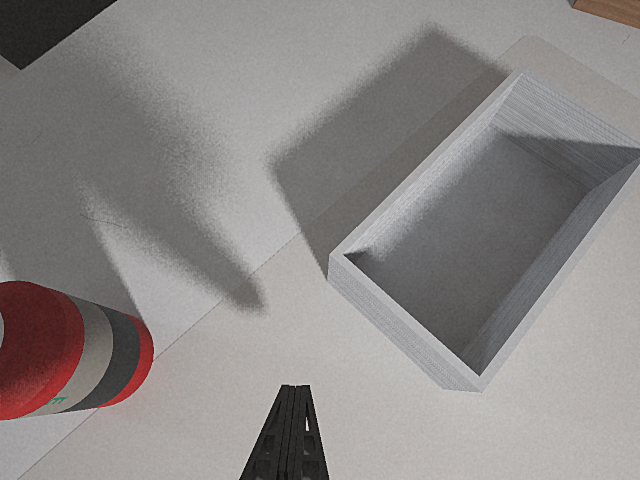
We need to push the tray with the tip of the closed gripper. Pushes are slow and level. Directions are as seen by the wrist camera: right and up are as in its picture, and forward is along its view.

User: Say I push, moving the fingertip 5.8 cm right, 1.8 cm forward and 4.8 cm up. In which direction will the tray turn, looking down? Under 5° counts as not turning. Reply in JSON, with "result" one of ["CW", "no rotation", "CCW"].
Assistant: {"result": "no rotation"}
